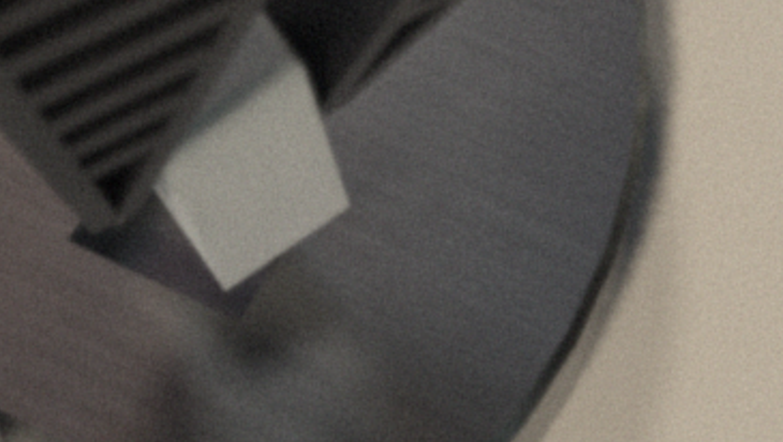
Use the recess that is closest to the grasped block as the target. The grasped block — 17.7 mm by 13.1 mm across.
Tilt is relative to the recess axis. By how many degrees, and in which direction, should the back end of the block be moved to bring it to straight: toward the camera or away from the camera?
8°, away from the camera

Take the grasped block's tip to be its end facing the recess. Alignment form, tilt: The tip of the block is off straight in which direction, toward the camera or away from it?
The tip is off straight by 8° away from the camera.

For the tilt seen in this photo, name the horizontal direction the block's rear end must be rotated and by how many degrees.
Right, 6°

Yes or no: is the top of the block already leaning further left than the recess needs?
yes

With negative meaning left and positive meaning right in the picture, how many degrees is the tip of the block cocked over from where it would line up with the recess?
6°

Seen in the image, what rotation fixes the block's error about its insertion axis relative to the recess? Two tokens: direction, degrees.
anticlockwise 28

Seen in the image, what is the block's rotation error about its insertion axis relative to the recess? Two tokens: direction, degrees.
clockwise 28

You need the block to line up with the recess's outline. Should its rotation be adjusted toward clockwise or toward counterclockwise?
It should be adjusted toward counterclockwise.

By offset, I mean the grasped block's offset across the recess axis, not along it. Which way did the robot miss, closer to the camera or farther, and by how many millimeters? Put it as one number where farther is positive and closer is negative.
-2 mm

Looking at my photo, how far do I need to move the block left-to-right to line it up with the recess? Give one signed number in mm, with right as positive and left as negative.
-5 mm
